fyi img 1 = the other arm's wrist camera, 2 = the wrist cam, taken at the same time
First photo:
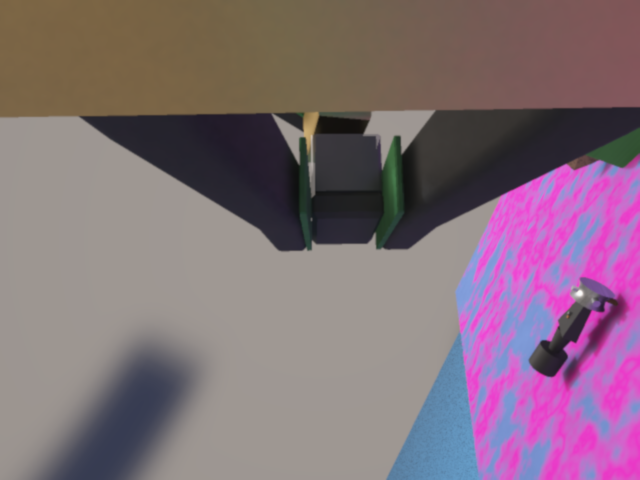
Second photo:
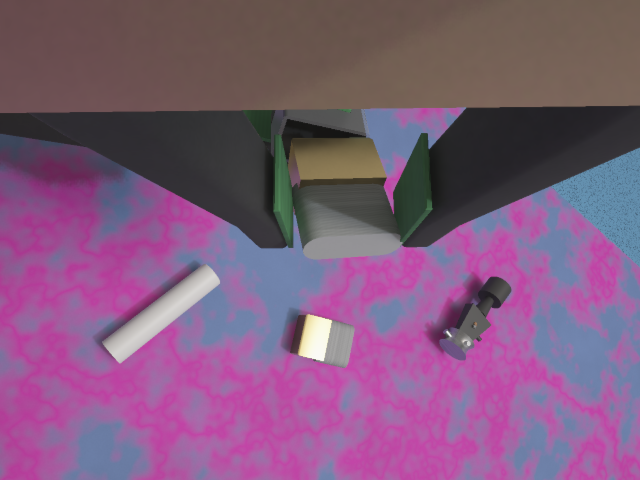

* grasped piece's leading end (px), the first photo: [335, 142]
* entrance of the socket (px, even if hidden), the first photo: [342, 157]
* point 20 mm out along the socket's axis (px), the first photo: [340, 100]
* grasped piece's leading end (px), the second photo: [328, 155]
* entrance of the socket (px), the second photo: [319, 146]
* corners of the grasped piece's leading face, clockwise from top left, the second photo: [292, 137], [369, 137], [359, 170], [288, 172]
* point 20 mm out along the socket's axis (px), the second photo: [324, 188]
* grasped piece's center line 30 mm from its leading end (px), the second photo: [347, 224]
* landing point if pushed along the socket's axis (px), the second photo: [326, 143]
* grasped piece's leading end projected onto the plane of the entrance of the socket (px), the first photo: [336, 160]
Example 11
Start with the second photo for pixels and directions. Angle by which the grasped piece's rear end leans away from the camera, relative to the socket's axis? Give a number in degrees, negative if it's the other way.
2
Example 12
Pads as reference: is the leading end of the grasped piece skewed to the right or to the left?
left
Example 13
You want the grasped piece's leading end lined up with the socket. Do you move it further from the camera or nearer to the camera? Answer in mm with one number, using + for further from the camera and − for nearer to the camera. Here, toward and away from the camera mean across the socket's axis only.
1
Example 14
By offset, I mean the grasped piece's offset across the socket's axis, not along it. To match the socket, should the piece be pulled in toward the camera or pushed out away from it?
Pushed out
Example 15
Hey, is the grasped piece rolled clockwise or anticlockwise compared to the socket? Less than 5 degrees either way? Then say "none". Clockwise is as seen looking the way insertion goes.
anticlockwise
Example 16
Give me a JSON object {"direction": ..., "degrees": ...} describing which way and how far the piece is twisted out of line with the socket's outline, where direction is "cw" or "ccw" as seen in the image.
{"direction": "ccw", "degrees": 9}
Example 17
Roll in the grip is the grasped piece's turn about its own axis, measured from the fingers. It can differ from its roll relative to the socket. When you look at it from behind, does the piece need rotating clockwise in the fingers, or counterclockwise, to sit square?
counterclockwise
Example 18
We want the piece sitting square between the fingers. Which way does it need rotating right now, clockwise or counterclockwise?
It needs rotating counterclockwise, by 10°.
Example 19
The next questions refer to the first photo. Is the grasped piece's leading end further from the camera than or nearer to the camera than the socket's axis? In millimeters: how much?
further, 2 mm
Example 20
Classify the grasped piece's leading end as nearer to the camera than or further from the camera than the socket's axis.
further
